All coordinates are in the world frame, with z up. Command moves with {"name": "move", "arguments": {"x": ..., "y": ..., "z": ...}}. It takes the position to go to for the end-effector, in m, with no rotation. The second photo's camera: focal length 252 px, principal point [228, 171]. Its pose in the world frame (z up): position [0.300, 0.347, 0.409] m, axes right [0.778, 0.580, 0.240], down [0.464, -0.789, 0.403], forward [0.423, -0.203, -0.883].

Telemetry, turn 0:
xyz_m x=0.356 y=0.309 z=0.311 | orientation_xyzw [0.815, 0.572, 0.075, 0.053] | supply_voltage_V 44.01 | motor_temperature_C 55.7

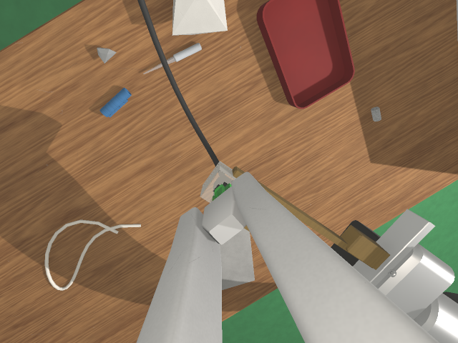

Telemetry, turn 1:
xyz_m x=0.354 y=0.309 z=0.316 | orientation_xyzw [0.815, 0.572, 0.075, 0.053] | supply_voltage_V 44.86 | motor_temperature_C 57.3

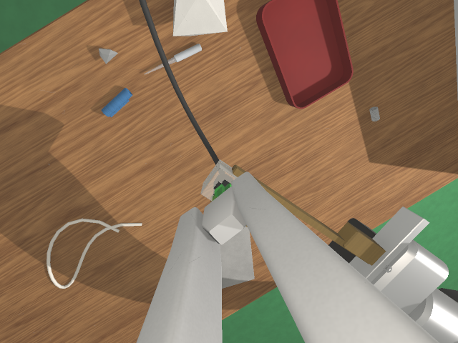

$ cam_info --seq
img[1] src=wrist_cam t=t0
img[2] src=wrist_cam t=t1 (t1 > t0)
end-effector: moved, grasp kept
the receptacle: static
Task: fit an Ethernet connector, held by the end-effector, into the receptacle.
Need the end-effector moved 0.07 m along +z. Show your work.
Now at x=0.354 y=0.309 z=0.316
Move by x=0.000 y=0.000 z=0.070
x: 0.354 + 0.000 = 0.354
y: 0.309 + 0.000 = 0.309
z: 0.316 + 0.070 = 0.386
=> {"name": "move", "arguments": {"x": 0.354, "y": 0.309, "z": 0.386}}
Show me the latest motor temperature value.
57.3 C
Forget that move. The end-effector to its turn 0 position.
{"name": "move", "arguments": {"x": 0.356, "y": 0.309, "z": 0.311}}
